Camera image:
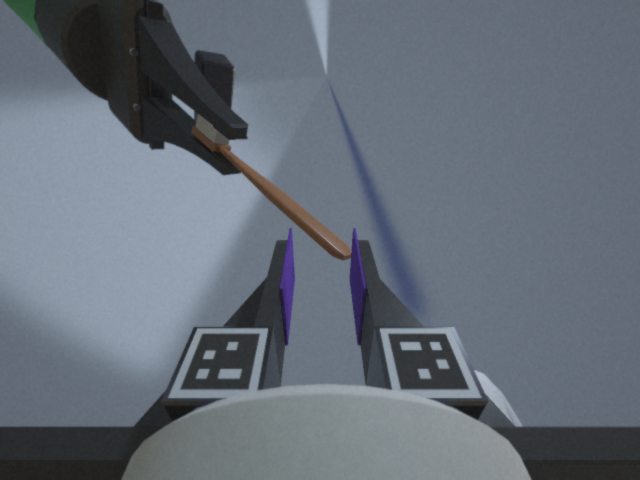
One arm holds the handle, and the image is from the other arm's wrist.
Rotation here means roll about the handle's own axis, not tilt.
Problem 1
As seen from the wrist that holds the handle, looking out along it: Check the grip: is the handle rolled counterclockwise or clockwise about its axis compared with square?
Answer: counterclockwise
